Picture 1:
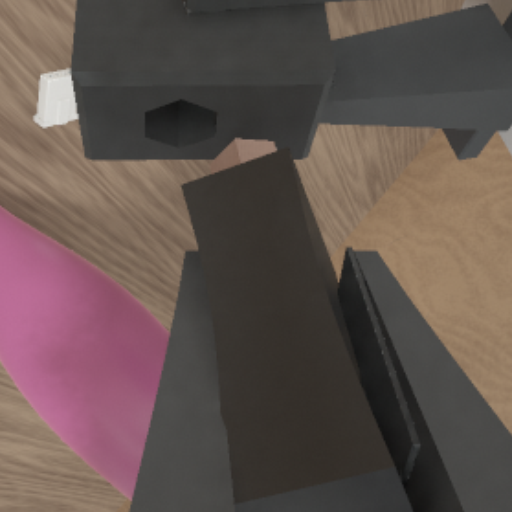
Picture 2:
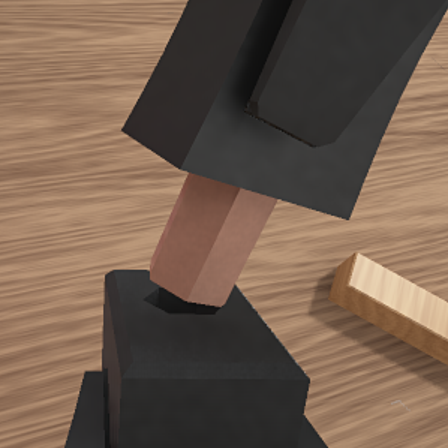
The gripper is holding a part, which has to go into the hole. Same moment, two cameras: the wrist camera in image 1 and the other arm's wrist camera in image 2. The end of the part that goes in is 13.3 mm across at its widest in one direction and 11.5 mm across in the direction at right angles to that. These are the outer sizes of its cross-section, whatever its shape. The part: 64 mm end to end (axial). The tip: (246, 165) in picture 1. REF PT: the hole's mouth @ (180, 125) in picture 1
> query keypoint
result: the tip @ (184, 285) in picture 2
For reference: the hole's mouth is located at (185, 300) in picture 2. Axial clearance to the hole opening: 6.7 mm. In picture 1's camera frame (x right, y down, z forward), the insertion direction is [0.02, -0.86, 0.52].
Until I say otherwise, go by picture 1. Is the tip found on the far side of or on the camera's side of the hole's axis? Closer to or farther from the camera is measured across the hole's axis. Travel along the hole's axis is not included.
far side

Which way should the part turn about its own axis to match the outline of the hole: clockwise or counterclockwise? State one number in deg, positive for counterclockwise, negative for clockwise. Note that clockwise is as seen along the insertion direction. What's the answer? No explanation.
-21.9

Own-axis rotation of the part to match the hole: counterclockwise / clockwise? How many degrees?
clockwise, 21.9 degrees

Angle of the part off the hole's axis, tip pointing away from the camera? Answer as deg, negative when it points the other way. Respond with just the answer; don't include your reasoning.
18.2

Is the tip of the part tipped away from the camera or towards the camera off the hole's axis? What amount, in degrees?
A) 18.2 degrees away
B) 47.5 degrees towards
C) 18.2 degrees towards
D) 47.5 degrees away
A
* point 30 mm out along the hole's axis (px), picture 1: (183, 282)
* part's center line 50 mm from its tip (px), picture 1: (311, 424)
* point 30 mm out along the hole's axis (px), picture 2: (202, 113)
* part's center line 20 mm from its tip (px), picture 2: (246, 154)
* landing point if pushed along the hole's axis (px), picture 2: (180, 327)
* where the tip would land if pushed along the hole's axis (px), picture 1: (244, 133)
